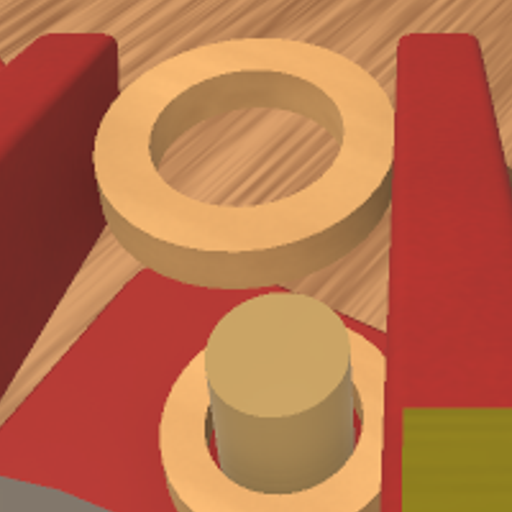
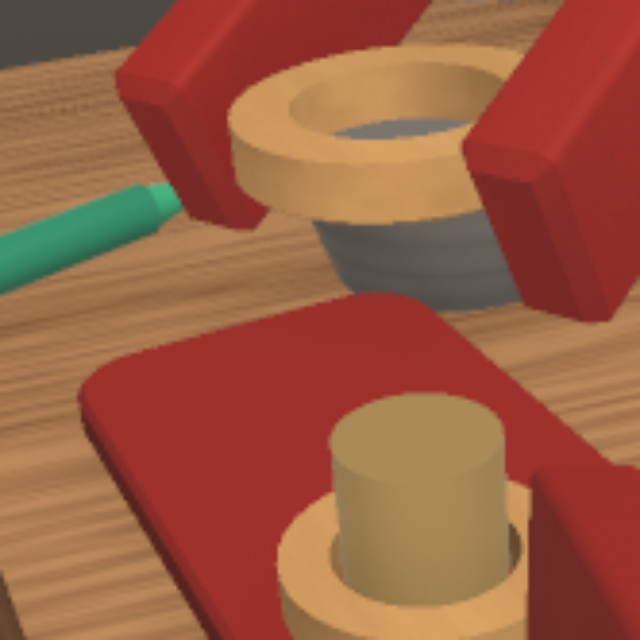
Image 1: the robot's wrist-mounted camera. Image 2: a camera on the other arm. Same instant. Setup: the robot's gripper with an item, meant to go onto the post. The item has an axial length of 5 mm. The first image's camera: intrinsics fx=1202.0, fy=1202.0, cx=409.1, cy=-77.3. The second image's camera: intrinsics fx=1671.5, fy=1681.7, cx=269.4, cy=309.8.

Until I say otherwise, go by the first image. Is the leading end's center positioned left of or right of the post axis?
Left
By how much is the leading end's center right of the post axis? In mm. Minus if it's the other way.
-1
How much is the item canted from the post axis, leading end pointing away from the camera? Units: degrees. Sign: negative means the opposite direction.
0
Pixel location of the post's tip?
[277, 351]
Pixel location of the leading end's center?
[251, 172]
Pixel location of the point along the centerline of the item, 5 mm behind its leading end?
[247, 136]
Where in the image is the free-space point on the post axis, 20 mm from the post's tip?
[266, 234]
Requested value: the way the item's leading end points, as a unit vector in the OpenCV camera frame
[0.00, 0.83, 0.56]
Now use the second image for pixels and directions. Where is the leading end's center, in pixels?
[402, 156]
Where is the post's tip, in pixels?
[416, 436]
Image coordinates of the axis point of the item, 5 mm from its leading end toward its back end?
[398, 103]
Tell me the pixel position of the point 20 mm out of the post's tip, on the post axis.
[402, 247]
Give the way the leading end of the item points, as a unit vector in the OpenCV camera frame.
[0.11, 0.89, 0.44]
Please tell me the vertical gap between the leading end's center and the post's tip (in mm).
29
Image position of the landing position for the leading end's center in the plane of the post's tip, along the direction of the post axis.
[423, 439]
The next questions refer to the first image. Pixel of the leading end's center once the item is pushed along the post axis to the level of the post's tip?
[269, 350]
